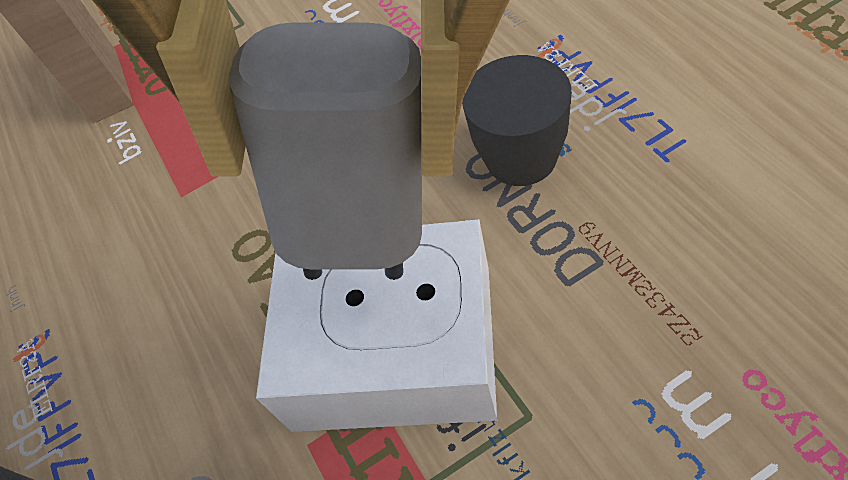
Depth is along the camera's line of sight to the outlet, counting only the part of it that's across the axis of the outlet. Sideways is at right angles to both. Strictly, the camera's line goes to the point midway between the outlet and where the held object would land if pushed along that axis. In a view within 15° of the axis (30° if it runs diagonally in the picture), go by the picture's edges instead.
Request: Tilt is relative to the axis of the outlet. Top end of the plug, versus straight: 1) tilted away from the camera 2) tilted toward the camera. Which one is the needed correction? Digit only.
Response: 2
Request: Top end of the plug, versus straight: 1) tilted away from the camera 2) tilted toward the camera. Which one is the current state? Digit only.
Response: 1
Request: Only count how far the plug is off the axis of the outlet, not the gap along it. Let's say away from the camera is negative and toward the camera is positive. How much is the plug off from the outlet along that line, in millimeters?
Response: +3 mm
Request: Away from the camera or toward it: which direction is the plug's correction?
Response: Away from the camera.
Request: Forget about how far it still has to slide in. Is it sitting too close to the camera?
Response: Yes
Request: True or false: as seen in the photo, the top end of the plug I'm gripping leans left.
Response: False
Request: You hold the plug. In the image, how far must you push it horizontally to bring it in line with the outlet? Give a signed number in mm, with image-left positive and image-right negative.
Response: -6 mm
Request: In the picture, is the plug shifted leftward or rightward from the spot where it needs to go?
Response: It's shifted leftward.
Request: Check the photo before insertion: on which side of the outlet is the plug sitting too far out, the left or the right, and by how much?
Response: The left, 6 mm
